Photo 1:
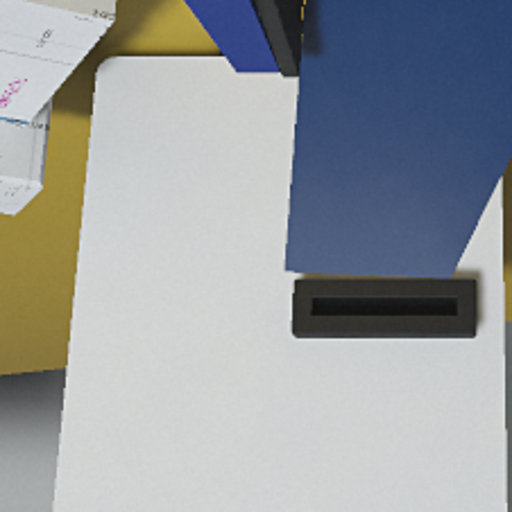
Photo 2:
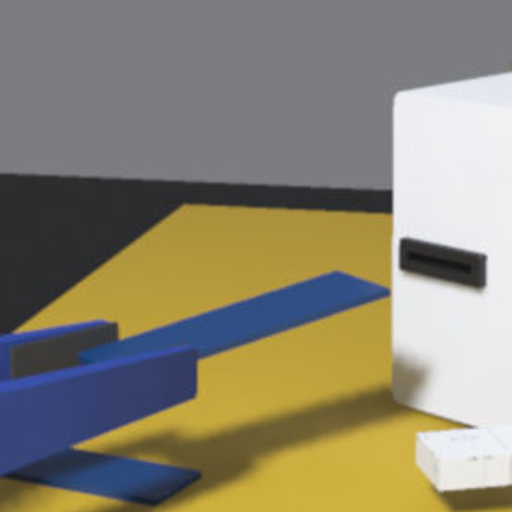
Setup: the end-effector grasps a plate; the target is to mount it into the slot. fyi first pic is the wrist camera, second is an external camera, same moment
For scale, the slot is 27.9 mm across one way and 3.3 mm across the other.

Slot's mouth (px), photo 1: [384, 306]
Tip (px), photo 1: [368, 268]
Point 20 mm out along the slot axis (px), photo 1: [378, 285]
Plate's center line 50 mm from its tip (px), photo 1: [404, 140]
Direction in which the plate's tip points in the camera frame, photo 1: [-0.15, 0.41, 0.90]
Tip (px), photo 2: [363, 282]
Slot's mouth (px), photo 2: [438, 263]
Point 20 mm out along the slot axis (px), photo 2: [396, 274]
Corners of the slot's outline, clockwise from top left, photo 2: [406, 251], [471, 265], [470, 275], [406, 260]
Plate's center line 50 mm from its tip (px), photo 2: [232, 325]
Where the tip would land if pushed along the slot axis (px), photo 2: [440, 262]
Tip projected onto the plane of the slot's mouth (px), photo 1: [380, 309]

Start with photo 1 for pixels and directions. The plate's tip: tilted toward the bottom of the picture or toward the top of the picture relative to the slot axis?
Down

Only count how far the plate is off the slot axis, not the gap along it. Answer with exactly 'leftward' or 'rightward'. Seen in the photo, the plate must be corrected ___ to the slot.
rightward

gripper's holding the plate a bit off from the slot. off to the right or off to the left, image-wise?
to the left

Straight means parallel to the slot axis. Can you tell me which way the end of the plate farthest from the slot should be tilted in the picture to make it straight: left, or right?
Left

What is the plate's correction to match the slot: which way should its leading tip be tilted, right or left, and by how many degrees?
Right, 9 degrees

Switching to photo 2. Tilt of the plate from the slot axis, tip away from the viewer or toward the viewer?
Toward

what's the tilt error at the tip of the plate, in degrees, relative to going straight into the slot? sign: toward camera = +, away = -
+10°

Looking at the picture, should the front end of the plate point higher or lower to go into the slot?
lower
